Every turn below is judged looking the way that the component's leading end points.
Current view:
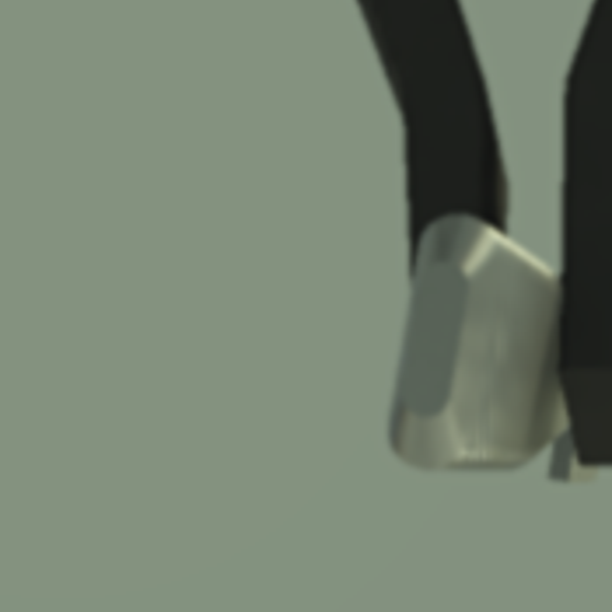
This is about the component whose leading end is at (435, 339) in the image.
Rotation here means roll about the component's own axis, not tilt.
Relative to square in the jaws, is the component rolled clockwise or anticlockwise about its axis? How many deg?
10 degrees anticlockwise

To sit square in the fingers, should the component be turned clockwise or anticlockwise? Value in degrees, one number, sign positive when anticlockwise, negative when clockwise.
-10
